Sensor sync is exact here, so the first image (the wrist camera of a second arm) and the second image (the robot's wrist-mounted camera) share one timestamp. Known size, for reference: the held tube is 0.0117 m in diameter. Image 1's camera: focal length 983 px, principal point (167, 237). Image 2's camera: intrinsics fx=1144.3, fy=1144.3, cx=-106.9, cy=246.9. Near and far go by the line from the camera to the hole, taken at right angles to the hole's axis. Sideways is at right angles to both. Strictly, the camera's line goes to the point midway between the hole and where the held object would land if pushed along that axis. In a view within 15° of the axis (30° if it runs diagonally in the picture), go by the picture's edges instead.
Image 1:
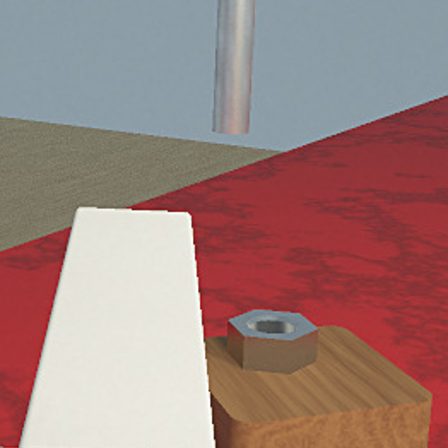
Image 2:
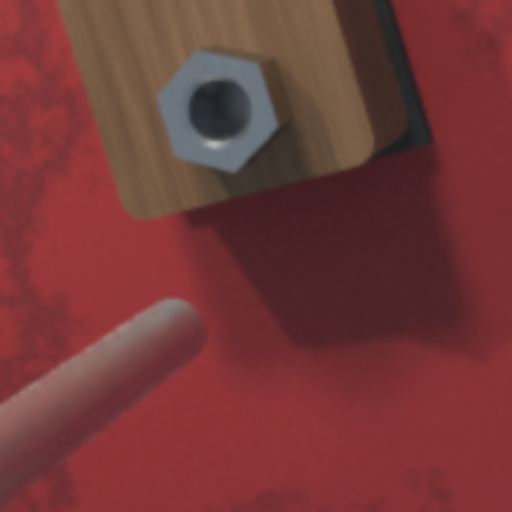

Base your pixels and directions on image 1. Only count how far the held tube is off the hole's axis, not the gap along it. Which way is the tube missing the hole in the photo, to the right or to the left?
It's missing it to the left.
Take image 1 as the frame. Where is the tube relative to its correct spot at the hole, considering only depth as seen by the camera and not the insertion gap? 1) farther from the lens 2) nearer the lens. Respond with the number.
1
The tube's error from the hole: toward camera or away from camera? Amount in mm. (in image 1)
Away from camera, 29.8 mm.
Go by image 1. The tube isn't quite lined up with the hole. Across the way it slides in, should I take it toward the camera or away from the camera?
toward
